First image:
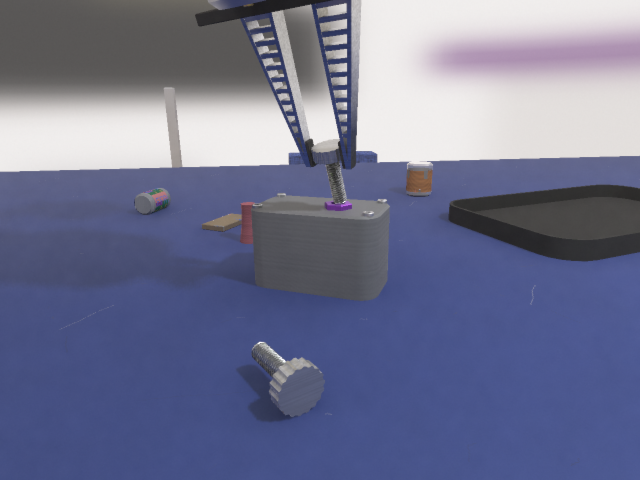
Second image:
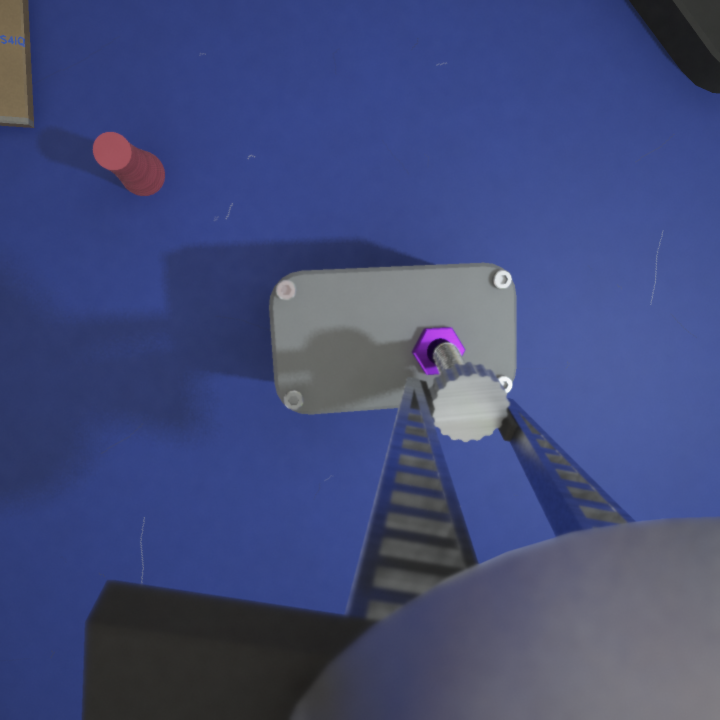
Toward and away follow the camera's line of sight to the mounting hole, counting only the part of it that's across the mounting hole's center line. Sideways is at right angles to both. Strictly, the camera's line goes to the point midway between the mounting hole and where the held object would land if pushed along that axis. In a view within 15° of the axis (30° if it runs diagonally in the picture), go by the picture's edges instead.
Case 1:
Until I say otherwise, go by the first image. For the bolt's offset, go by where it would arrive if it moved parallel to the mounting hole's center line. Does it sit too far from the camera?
No.

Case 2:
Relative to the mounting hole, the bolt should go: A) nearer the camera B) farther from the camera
B

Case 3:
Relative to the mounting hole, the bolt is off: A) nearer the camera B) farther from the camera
A

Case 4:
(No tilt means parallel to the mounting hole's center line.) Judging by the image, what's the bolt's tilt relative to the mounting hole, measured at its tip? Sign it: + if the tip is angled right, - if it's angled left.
11°

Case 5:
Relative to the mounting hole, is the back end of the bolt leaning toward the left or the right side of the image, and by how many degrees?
Toward the left side, 11 degrees

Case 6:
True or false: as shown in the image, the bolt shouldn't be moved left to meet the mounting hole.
False

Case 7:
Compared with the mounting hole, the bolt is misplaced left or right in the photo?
Right

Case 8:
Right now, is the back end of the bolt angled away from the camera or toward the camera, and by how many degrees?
Toward the camera, 14 degrees
